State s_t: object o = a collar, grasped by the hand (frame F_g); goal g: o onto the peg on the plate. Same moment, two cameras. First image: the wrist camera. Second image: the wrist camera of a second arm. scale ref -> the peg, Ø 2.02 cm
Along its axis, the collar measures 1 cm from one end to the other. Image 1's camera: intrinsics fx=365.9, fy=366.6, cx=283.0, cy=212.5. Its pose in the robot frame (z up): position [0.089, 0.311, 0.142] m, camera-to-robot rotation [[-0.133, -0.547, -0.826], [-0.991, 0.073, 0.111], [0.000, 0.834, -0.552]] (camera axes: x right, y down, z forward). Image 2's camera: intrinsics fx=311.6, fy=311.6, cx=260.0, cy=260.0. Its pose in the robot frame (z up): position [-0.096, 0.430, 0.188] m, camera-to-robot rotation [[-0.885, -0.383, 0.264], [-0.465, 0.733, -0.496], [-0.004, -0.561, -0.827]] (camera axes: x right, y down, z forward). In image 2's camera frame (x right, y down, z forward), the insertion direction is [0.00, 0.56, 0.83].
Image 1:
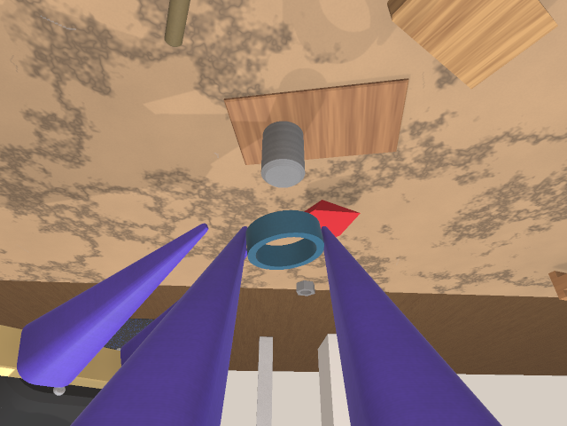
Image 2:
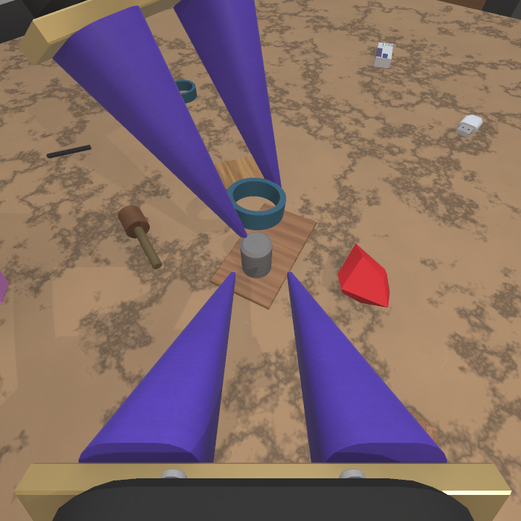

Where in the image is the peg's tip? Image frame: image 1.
(283, 177)
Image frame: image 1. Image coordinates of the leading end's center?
(282, 230)
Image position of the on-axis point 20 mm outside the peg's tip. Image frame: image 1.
(283, 213)
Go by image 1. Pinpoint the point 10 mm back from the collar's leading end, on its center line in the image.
(286, 252)
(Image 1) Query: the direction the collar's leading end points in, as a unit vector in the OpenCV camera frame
[-0.13, -0.83, 0.55]
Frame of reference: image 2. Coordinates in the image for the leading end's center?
(255, 210)
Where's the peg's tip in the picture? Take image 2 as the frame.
(256, 242)
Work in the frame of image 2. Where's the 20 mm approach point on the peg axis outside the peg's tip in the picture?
(255, 221)
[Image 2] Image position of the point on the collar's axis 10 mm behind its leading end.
(256, 195)
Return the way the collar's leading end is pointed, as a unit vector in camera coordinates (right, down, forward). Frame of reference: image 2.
[-0.08, 0.65, 0.76]
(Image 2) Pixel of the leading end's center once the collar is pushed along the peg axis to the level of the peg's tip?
(256, 242)
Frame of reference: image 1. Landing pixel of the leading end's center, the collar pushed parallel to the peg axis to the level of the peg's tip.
(283, 177)
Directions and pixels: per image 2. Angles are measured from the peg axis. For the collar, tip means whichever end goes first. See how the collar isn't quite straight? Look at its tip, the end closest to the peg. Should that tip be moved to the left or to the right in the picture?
Right
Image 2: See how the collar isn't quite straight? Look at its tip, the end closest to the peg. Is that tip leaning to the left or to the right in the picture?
Left
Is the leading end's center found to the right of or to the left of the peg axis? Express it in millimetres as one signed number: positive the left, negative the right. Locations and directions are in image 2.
0
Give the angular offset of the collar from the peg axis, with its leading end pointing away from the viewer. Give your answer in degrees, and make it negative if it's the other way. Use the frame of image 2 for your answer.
-6
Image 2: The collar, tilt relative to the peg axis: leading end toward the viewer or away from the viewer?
Toward
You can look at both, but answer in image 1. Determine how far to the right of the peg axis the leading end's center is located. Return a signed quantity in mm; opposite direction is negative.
0
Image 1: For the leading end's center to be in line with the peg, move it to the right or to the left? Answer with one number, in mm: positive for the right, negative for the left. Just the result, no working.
0
